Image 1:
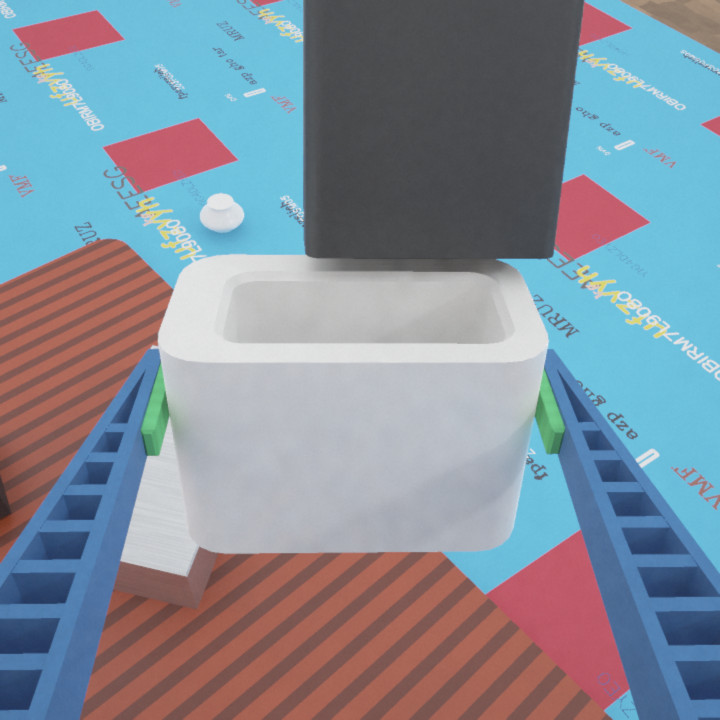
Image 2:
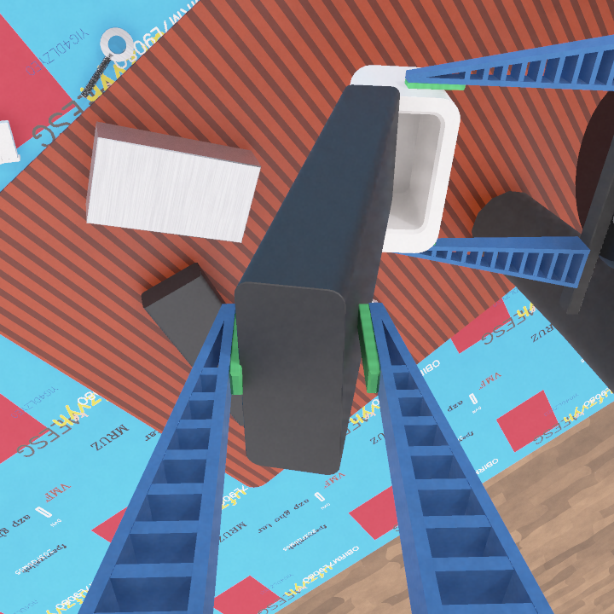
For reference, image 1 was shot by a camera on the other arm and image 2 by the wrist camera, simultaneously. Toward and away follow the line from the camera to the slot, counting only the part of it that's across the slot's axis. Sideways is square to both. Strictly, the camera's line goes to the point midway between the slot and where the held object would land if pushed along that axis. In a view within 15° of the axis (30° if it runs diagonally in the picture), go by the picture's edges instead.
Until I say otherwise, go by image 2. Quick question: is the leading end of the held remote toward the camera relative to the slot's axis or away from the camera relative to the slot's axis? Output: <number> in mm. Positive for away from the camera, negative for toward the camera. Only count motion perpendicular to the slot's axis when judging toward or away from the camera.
-17

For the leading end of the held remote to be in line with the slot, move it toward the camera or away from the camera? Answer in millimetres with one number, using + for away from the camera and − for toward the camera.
17

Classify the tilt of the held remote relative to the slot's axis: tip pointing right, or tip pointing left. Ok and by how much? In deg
Right, 11°

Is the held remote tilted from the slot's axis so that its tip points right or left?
Right

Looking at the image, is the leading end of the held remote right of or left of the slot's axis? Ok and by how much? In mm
Left, 9 mm

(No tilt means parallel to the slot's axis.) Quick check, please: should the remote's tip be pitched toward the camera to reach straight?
Yes

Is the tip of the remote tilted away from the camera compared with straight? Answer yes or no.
yes

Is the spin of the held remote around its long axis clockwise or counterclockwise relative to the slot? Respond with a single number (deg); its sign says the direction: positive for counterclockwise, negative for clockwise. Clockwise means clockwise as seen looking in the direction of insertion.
3
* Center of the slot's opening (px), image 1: (363, 304)
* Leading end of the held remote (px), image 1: (424, 246)
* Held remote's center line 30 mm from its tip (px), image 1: (434, 69)
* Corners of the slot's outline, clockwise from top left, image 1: (234, 274), (488, 275), (510, 339), (219, 338)
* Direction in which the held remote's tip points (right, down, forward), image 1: [-0.03, 0.93, 0.37]
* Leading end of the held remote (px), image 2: (368, 148)
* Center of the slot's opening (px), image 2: (404, 175)
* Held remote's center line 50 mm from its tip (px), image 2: (350, 205)
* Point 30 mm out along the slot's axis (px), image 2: (418, 211)
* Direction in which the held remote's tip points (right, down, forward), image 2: [0.19, -0.53, 0.83]
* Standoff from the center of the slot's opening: 4 mm
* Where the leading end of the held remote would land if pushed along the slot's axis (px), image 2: (367, 144)
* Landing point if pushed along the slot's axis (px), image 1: (422, 264)
